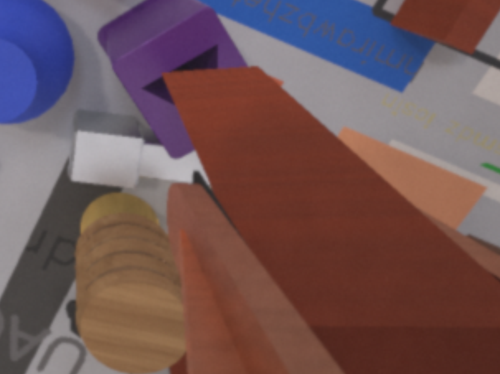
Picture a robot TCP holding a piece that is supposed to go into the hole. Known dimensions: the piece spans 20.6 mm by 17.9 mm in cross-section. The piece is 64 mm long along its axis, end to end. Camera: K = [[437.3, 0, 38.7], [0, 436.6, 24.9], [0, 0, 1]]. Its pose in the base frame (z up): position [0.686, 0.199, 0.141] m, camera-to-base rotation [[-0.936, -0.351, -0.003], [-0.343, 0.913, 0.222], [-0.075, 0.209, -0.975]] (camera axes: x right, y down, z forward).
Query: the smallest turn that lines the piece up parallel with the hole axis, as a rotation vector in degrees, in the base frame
[2, -2, 0]
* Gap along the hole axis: 12 mm
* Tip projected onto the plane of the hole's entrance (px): (195, 77)
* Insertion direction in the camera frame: [0.08, -0.21, 0.98]
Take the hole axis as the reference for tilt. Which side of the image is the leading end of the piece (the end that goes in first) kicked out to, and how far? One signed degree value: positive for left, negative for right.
-3°
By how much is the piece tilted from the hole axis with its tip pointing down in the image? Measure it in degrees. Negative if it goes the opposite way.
-1
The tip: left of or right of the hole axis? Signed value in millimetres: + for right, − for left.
+1
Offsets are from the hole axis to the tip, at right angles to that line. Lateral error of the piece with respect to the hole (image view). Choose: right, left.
Right
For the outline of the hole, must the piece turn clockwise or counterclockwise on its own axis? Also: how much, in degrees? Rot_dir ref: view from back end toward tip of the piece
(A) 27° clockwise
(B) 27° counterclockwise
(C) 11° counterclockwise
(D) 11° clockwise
B
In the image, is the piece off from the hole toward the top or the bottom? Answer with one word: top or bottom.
top
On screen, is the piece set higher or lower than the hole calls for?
higher
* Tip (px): (209, 94)
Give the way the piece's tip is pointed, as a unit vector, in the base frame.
[-0.04, -0.04, -1.00]
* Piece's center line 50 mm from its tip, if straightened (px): (343, 253)
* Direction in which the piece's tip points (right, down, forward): [0.12, -0.23, 0.96]
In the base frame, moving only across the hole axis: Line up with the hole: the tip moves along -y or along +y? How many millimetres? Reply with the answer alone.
+y, 3 mm
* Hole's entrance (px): (191, 86)
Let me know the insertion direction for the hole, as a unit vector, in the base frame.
[0.00, 0.00, -1.00]
